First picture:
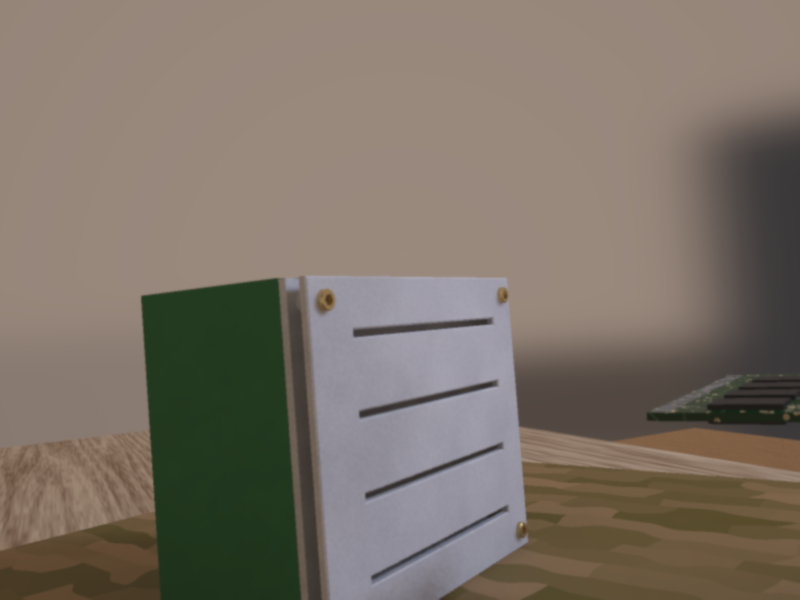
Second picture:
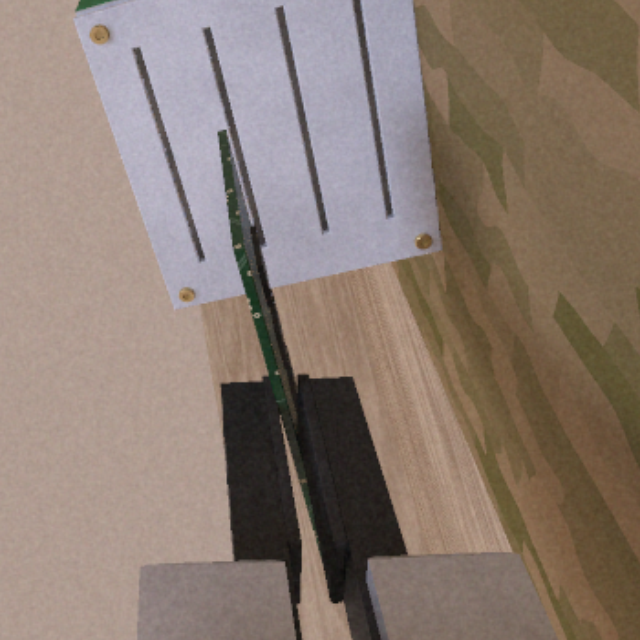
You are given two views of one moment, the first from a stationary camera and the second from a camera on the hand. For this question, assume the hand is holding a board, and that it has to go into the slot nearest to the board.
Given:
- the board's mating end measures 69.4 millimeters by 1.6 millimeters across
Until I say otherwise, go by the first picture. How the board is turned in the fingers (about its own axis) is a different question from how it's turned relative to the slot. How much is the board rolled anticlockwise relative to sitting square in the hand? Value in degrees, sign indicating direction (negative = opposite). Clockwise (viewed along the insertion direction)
11
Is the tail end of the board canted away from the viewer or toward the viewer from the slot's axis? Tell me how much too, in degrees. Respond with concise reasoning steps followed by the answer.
If it were straight, the board would be seen about 76° from end-on
It's seen about 76° from end-on
Its tail end leans 76 - 76 = 0°
Answer: 0 degrees
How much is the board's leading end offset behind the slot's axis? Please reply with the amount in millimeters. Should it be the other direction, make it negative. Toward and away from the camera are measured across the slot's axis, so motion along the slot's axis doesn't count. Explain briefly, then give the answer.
The first picture: leading end at (693, 394), slot at (438, 397)
The second picture: leading end at (262, 283), slot at (237, 147)
Let g be the gap along the axis, d the offset away from the first picture's camera, and s the offset downward in the first picture
s ≈ -0.1 mm
In the first picture it looks 56.4 mm out along the axis: 0.85 g + 0.53 d = 56.4
In the second picture it looks 27.8 mm out along the axis: 0.42 g - 0.91 d + 0.05 s = 27.8
Solving: g = 66.3 mm, d = 0.1 mm
Answer: 0.1
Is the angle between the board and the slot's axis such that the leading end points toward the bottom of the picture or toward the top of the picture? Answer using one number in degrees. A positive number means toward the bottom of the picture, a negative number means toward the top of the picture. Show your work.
Leading end at (693, 394)
20 mm back along its center line: (793, 393)
If it were straight, that would be at (793, 393)
The difference has a component of 0.0 px toward the top of the picture
At about 4.88 px/mm, that's 0.0 / 4.88 = 0.0 mm
Its tail end leans asin(0.0 / 20) = 0° that way
Answer: 0
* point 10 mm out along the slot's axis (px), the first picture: (471, 397)
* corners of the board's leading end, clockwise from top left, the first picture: (648, 411), (726, 376), (726, 382), (648, 420)
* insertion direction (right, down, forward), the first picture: [-0.82, 0.08, 0.56]
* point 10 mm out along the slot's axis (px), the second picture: (240, 162)
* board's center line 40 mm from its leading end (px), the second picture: (290, 432)
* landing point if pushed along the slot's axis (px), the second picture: (237, 147)
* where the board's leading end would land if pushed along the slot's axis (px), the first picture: (438, 397)
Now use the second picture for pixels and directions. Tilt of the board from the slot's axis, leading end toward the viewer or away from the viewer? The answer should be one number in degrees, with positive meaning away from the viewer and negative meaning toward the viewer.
0
